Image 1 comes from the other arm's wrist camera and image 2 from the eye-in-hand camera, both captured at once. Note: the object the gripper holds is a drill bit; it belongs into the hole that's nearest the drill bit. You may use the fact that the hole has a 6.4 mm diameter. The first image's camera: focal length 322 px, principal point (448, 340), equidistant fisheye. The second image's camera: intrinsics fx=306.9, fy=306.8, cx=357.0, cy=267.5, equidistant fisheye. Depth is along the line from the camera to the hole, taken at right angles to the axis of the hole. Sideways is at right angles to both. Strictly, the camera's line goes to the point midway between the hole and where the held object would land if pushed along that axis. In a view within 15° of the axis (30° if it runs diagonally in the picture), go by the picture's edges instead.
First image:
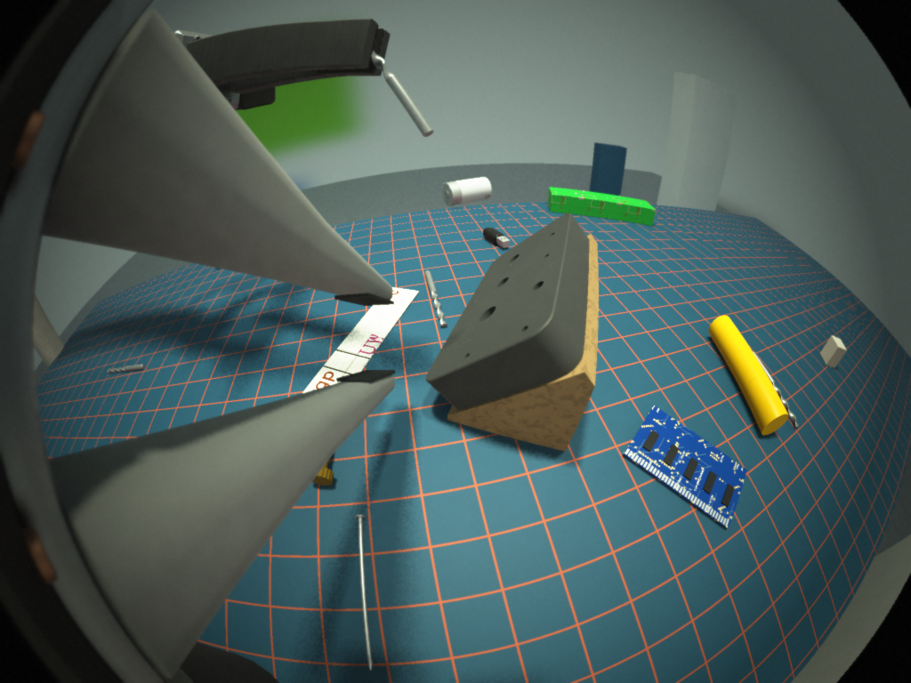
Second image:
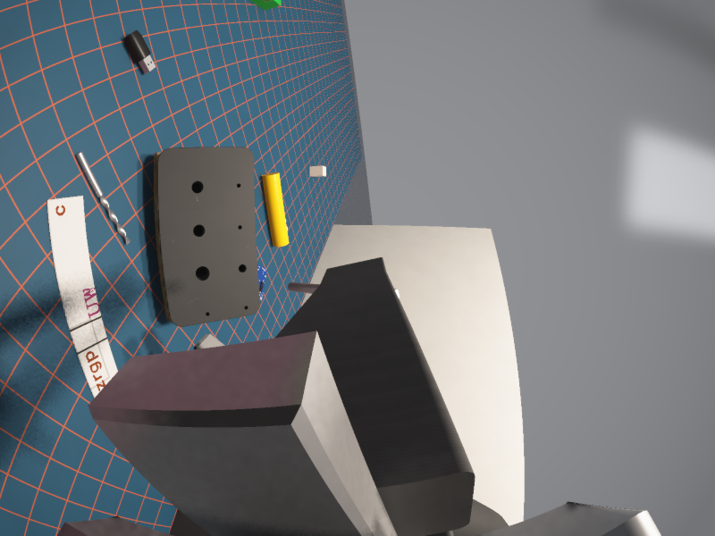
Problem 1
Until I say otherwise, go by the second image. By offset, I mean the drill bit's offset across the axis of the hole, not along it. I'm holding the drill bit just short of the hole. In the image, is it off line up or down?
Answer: up
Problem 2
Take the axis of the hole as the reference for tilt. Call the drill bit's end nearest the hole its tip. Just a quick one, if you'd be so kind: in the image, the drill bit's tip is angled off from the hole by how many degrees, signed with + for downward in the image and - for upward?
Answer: +12°
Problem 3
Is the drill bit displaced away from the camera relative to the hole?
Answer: Yes
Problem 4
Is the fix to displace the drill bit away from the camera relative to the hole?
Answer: No
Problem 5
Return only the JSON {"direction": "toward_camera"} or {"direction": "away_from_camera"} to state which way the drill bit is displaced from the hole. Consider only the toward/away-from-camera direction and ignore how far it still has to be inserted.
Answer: {"direction": "away_from_camera"}
